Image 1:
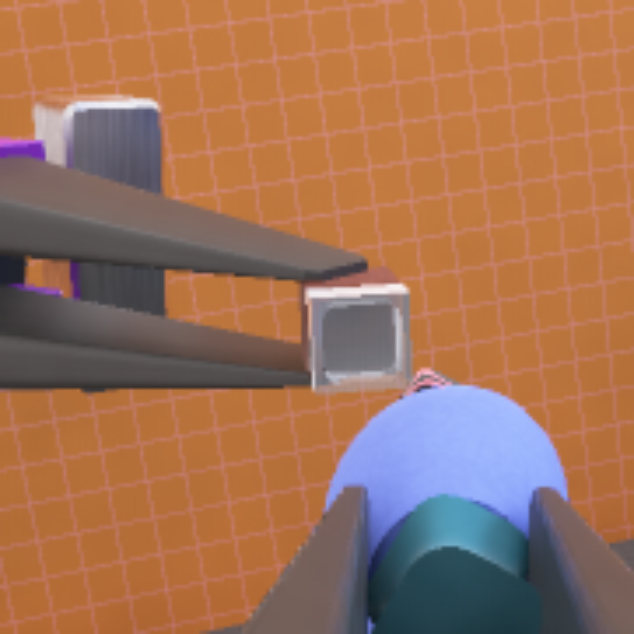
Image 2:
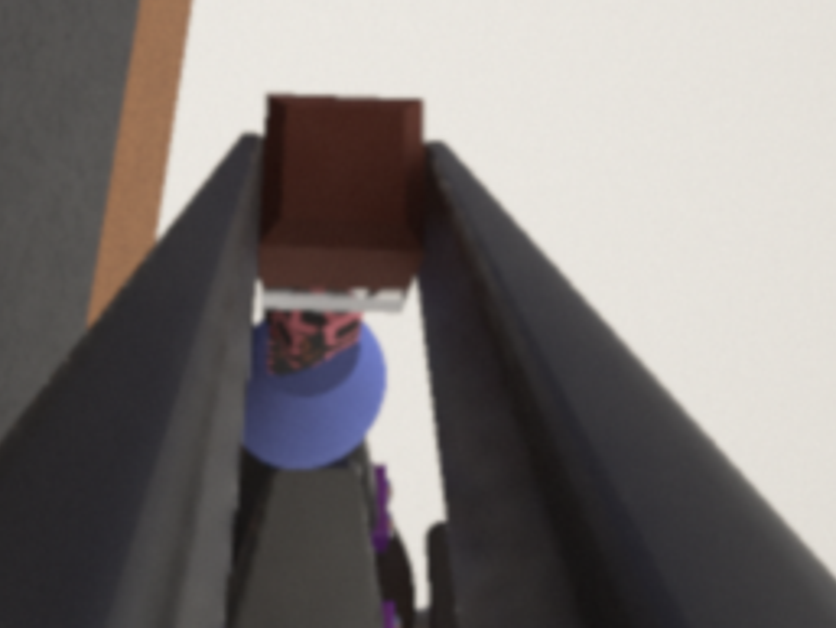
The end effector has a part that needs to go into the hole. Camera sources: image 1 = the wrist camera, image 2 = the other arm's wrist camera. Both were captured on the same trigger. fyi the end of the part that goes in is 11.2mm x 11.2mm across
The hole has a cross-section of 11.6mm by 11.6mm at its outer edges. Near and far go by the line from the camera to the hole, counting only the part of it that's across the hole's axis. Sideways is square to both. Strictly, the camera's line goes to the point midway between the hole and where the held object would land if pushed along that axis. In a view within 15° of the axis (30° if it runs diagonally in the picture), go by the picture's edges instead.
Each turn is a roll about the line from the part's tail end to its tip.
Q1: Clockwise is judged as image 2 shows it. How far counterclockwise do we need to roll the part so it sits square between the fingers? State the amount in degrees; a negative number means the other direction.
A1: -29
